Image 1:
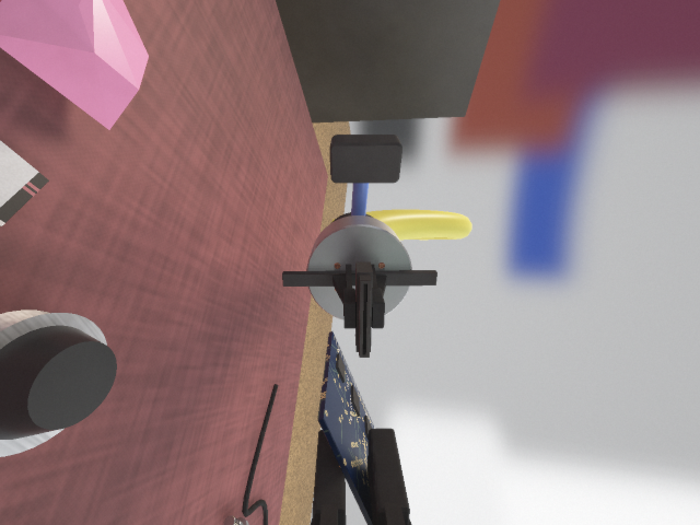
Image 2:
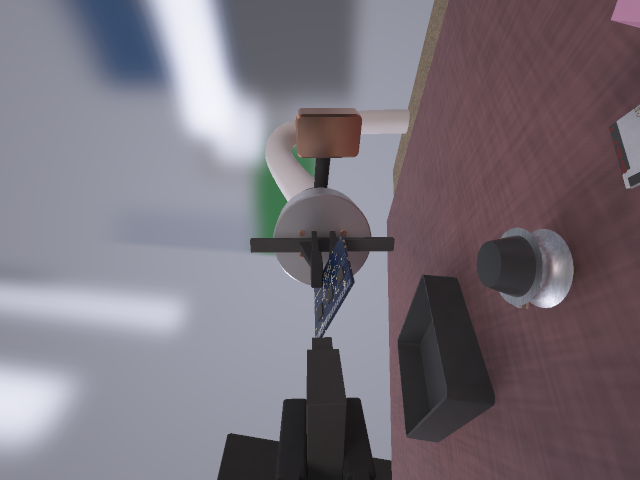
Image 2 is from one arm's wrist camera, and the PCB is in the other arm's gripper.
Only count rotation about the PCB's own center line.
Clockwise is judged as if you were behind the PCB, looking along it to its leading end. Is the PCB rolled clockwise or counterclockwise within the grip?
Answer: counterclockwise

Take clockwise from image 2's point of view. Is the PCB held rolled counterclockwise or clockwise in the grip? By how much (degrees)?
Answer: clockwise, 21°

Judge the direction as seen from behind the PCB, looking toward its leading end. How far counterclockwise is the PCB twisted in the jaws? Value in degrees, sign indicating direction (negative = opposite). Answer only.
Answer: 21

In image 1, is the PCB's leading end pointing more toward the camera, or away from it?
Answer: away

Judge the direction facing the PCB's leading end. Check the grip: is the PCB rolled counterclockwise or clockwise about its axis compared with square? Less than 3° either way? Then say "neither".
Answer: clockwise
